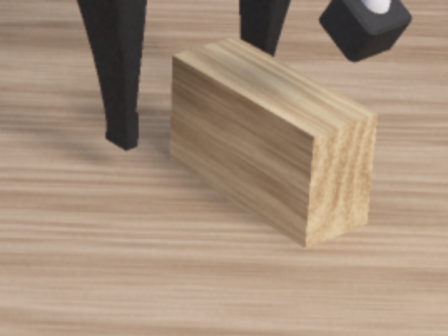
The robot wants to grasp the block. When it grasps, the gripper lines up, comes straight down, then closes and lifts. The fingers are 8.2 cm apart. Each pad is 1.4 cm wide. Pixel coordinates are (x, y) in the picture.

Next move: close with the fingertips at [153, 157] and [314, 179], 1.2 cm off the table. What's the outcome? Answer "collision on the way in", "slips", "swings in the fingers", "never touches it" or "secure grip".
collision on the way in
